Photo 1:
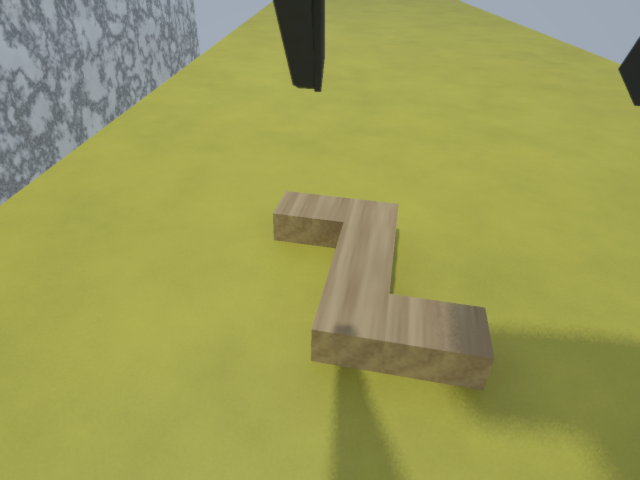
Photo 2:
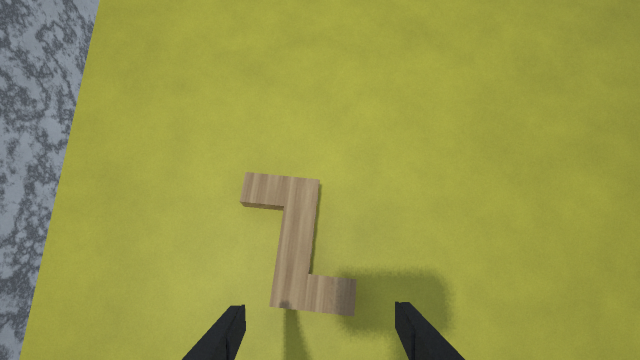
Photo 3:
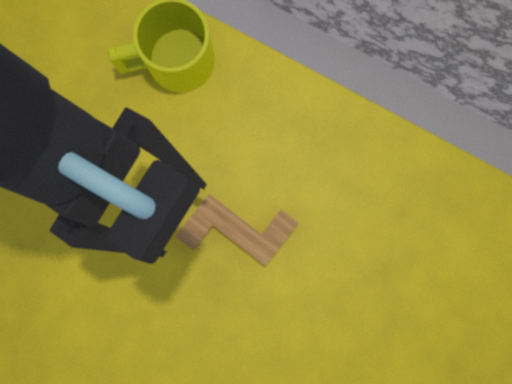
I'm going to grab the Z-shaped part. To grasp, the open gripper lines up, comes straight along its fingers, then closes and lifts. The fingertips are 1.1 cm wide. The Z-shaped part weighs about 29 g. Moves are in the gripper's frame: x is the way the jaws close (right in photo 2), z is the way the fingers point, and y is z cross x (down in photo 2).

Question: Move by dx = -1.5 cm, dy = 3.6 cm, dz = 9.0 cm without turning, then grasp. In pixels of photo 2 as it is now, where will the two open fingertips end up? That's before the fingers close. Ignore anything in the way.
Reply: (253, 300) and (342, 299)

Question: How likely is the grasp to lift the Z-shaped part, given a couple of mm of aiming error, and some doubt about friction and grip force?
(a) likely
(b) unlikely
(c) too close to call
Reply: b

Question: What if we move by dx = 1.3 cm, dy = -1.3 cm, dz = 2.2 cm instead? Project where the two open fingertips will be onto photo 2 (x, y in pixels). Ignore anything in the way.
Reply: (281, 267) and (410, 265)

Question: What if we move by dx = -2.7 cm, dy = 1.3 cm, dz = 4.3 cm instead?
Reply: (215, 300) and (327, 298)

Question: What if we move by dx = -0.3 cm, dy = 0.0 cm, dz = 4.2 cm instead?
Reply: (257, 277) and (371, 275)

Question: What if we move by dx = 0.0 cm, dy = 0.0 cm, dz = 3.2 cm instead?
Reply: (259, 285) and (380, 282)
